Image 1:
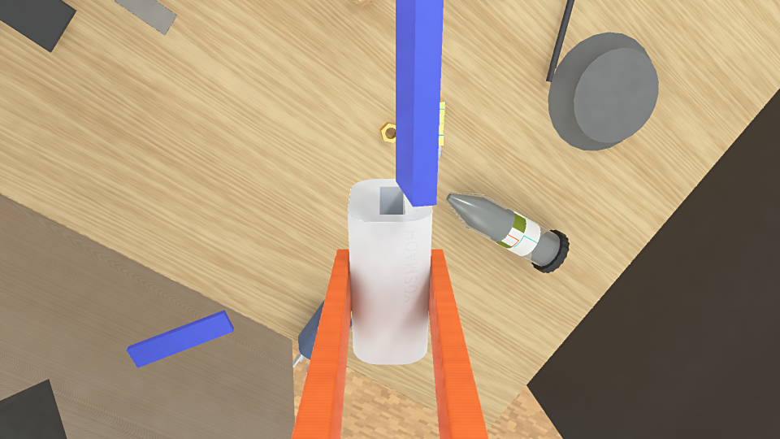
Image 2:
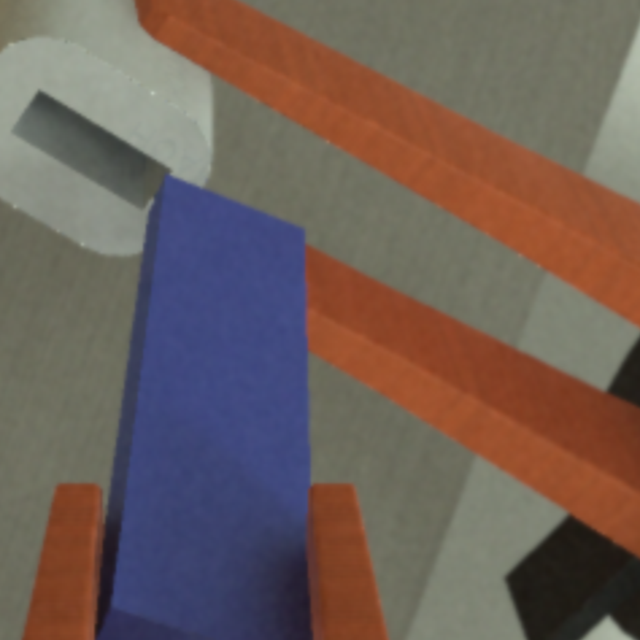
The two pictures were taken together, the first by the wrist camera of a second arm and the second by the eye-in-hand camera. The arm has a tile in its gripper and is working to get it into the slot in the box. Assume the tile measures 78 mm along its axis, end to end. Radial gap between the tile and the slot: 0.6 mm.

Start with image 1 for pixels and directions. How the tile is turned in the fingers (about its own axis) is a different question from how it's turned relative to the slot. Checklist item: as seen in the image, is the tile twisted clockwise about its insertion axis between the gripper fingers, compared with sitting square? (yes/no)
Yes

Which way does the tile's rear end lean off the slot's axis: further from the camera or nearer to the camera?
further

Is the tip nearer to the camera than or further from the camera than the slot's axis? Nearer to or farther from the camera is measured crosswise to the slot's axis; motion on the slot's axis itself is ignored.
nearer

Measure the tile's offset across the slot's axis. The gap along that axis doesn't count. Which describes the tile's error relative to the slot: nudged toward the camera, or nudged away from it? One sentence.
It's nudged toward the camera.

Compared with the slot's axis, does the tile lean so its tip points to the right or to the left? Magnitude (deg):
right, 0.2°

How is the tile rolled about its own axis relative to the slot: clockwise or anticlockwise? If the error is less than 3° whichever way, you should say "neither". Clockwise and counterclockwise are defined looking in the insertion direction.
anticlockwise

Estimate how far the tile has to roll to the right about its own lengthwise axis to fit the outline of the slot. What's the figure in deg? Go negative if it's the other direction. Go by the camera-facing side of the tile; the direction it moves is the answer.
-11.2
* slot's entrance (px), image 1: (391, 199)
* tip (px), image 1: (414, 193)
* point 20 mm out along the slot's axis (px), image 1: (392, 128)
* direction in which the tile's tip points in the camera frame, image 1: [0.00, 0.92, 0.39]
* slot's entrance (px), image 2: (92, 151)
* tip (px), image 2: (226, 219)
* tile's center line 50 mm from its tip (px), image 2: (212, 464)
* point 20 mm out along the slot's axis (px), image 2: (82, 232)
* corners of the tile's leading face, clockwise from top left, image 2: (166, 172), (304, 227), (285, 265), (148, 211)
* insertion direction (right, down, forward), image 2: [-0.01, -0.57, 0.82]
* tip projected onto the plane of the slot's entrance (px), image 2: (225, 185)
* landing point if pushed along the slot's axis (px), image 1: (414, 225)

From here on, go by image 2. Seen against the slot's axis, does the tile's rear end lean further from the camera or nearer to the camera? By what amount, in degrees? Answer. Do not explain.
nearer, 1.2°
